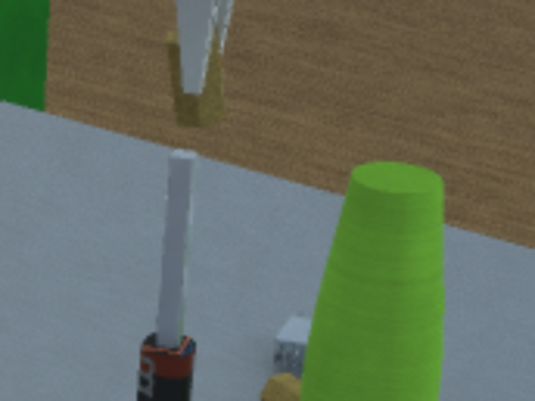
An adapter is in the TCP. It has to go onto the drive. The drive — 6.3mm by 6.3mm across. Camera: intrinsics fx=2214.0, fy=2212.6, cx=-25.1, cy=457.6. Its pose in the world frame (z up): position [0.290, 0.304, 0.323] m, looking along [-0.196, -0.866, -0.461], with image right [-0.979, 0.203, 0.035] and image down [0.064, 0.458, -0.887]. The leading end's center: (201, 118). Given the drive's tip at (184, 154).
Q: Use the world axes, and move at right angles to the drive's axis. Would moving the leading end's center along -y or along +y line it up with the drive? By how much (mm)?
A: 7.0 mm -y

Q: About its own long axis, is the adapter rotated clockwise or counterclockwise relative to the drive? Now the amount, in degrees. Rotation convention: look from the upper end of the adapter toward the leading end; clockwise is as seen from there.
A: Hard to tell from this view: probably between 7° counterclockwise and 35° counterclockwise. A closer look or another angle would help.

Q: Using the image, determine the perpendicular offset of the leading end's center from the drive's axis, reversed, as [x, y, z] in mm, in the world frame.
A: [1.7, -7.0, 0.0]

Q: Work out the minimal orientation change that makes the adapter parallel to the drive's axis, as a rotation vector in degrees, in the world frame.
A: [0, -11, 0]

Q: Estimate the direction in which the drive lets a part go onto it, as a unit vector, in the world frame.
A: [0.00, 0.00, -1.00]

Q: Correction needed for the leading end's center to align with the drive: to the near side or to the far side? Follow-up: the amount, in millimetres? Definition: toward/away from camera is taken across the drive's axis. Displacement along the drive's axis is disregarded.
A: Hard to tell from this view: somewhere between 1.0 mm to the near side and 10.0 mm to the far side. I'd look again from closer, or from another side.

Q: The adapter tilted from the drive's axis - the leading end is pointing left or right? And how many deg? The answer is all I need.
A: 11° right
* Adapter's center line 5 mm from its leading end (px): (199, 100)
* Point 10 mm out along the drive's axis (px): (187, 118)
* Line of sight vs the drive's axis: 71°
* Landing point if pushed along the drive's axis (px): (197, 162)
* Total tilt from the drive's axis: 11°
